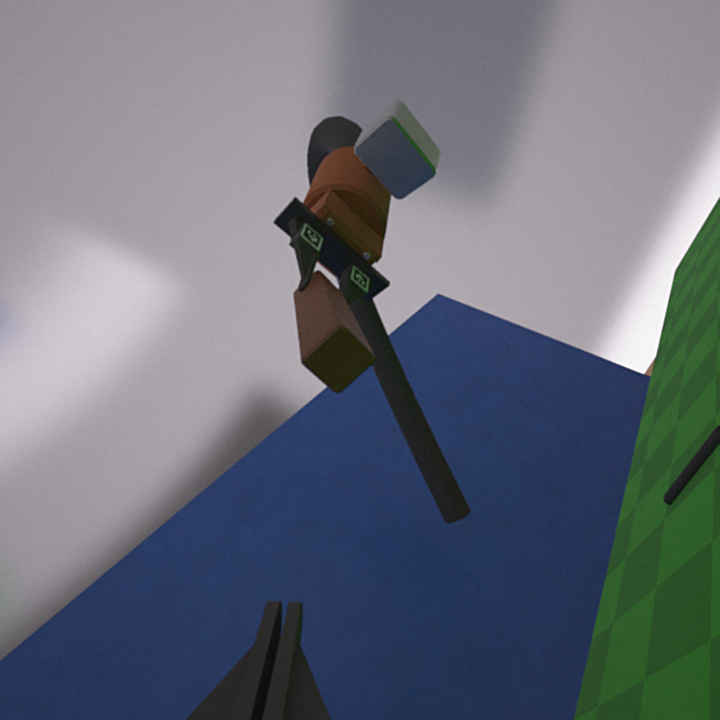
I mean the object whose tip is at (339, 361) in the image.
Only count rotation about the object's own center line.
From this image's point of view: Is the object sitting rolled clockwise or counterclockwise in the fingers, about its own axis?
clockwise
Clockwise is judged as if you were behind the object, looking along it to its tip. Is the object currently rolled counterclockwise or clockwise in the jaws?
counterclockwise
